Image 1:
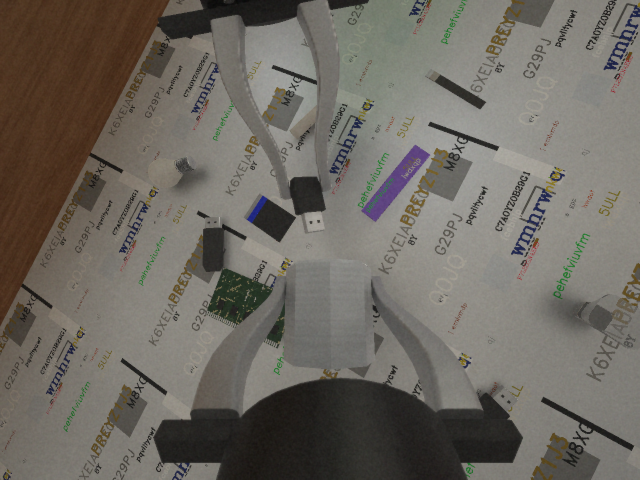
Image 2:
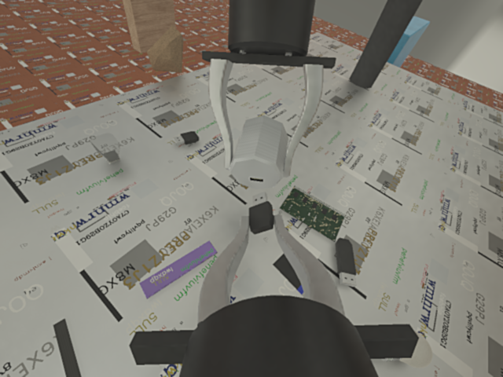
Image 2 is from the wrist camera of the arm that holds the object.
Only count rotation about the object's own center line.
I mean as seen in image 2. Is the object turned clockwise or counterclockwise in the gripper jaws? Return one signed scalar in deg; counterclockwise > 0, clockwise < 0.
28
